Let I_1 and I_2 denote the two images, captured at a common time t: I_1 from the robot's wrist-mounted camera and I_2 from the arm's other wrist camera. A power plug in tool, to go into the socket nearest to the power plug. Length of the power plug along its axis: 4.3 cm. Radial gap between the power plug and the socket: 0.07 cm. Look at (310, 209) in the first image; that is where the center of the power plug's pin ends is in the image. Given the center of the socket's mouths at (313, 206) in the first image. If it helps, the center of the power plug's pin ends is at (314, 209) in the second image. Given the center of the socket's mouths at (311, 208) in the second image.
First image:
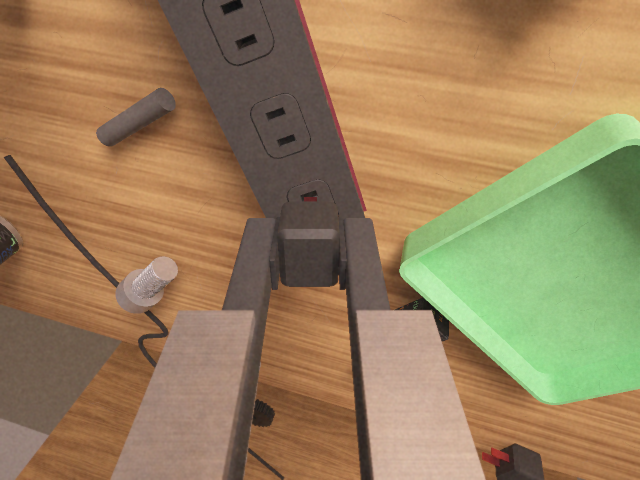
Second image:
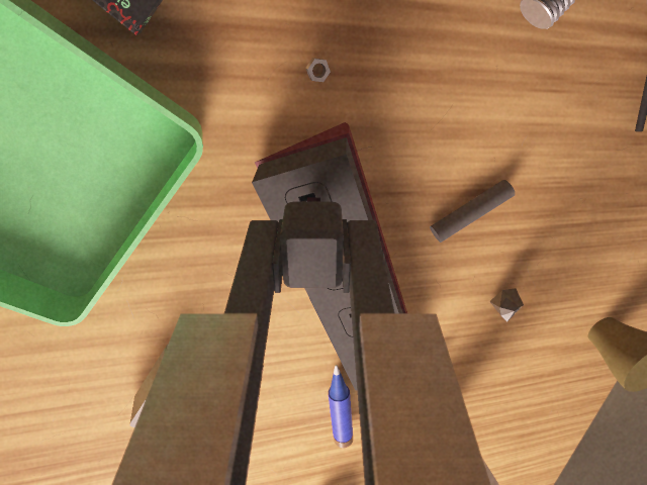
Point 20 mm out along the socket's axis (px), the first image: (314, 227)
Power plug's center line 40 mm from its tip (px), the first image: (308, 258)
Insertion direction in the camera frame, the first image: [-0.05, -0.56, 0.83]
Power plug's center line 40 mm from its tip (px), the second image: (312, 259)
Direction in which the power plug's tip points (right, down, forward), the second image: [0.00, -0.58, 0.82]
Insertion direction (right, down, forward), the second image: [0.05, -0.59, 0.80]
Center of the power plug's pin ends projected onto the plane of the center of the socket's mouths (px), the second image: (314, 207)
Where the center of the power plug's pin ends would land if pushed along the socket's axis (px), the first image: (310, 207)

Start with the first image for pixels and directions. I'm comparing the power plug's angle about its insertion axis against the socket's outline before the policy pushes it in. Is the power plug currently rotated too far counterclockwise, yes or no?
No.

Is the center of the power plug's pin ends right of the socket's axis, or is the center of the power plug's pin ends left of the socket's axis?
Left
